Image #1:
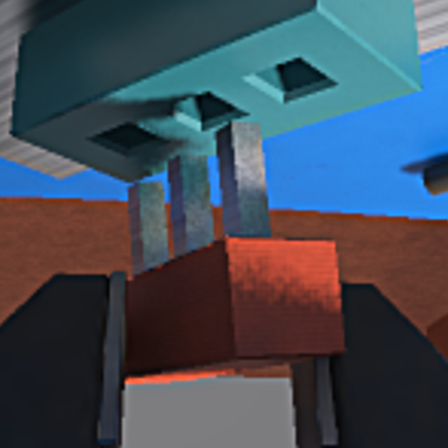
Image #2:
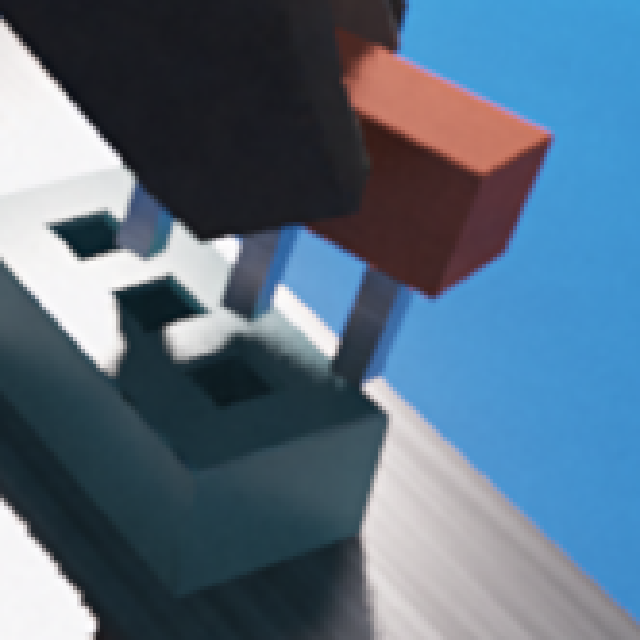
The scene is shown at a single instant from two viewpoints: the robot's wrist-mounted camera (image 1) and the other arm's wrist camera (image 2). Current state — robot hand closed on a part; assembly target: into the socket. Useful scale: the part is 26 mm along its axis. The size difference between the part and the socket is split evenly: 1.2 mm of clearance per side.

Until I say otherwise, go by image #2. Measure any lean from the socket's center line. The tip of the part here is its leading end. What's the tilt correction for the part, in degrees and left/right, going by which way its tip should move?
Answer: 7° right
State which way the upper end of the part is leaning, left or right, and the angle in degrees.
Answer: Right, 7 degrees
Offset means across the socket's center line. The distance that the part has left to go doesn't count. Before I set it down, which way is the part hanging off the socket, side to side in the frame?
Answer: Right
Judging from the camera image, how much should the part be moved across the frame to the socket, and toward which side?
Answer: 8 mm toward the left
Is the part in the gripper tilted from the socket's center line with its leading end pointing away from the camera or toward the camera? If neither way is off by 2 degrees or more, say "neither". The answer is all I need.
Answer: Toward
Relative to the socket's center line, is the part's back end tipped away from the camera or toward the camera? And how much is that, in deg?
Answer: Away, 5 degrees
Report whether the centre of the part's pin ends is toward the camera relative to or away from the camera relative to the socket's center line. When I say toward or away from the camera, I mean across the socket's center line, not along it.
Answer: Toward
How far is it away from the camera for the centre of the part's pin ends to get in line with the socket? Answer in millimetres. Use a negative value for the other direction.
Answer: 2
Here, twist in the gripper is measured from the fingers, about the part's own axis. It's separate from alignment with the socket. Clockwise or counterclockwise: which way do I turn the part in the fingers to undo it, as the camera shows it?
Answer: counterclockwise
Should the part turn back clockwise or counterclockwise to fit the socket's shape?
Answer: clockwise
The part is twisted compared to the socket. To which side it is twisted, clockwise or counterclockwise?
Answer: Counterclockwise
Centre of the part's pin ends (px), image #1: [186, 159]
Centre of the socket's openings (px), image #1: [204, 112]
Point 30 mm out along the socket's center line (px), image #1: [199, 376]
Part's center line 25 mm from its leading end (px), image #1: [203, 367]
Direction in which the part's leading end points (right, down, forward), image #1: [-0.07, -0.99, 0.11]
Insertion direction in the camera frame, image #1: [0.03, -0.97, 0.23]
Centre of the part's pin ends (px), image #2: [244, 309]
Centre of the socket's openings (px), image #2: [159, 302]
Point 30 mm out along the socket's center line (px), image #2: [200, 14]
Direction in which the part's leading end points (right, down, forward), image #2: [-0.20, 0.78, 0.59]
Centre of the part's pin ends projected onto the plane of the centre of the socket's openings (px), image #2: [240, 329]
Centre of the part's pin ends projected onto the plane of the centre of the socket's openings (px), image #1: [187, 141]
